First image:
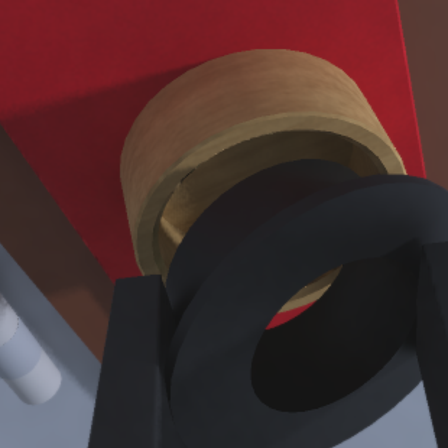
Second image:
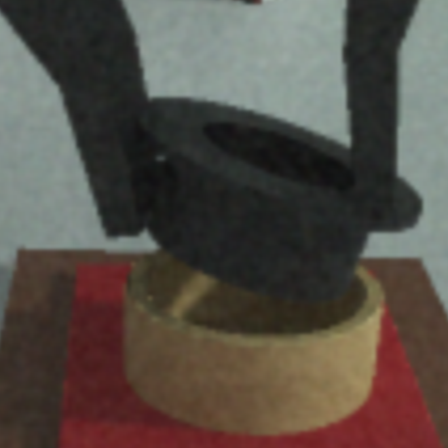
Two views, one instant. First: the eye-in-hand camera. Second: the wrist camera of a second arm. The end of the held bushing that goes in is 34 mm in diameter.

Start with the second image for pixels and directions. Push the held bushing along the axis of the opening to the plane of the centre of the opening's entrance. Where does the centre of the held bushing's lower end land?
(244,285)
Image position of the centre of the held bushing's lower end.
(247,251)
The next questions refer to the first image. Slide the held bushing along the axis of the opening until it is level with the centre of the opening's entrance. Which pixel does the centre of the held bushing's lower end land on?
(266,234)
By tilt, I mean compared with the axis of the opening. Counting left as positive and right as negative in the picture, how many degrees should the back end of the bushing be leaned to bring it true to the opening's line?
15°
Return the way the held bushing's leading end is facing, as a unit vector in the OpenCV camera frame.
[-0.47, -0.53, 0.71]
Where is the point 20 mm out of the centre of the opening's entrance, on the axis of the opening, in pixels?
(316,337)
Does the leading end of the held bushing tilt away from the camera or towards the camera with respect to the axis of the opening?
Away
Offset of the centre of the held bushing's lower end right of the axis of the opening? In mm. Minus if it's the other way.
-2
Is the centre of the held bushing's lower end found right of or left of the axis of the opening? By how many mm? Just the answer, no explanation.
Left, 2 mm
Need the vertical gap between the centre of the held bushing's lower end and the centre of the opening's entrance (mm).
6 mm
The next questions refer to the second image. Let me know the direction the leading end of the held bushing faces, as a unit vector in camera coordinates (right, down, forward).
[-0.30, 0.84, 0.46]
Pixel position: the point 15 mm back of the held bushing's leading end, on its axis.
(278,162)
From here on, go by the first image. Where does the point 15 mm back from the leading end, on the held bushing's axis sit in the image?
(333,332)
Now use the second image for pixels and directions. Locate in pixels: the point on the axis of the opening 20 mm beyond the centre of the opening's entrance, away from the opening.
(264,164)
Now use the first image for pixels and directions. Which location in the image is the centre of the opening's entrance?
(275,228)
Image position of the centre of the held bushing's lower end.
(276,263)
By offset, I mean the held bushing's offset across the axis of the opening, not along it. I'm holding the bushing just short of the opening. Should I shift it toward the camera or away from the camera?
I should shift it toward the camera.
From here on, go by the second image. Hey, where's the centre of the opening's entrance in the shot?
(254,284)
